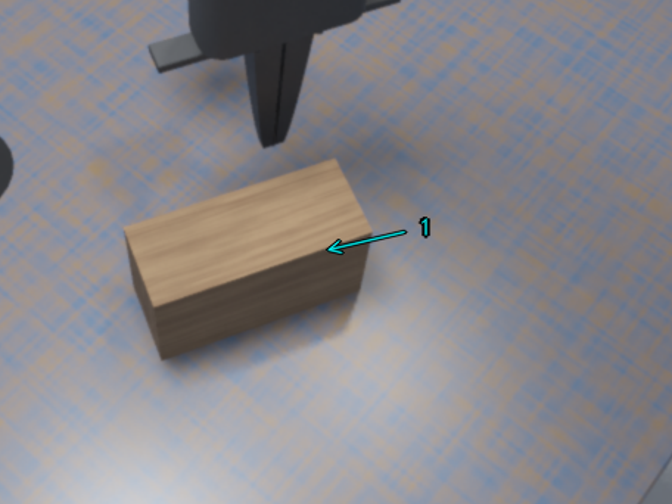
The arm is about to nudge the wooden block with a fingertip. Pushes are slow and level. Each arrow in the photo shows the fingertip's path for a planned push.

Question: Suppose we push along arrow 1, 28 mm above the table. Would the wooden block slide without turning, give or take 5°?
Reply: Yes.
